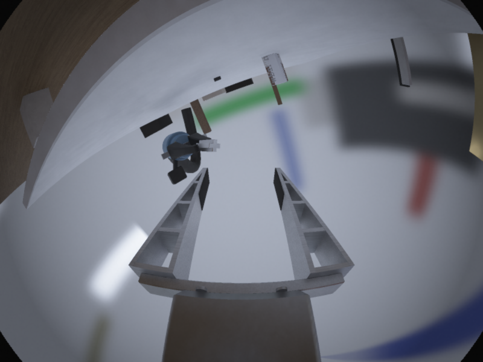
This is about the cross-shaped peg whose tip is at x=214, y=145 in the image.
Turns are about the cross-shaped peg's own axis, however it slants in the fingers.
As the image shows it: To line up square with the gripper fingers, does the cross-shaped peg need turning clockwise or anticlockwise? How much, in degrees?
anticlockwise, 28°
